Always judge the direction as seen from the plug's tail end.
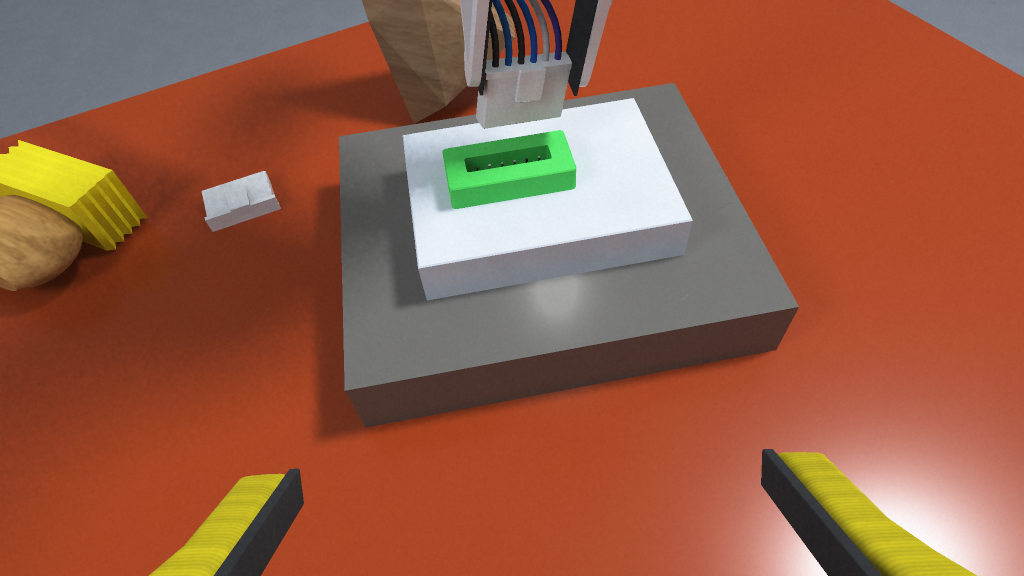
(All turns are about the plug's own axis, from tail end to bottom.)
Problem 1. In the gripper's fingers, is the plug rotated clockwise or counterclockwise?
Counterclockwise
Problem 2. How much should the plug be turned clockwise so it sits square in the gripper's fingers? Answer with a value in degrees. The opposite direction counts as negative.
+13
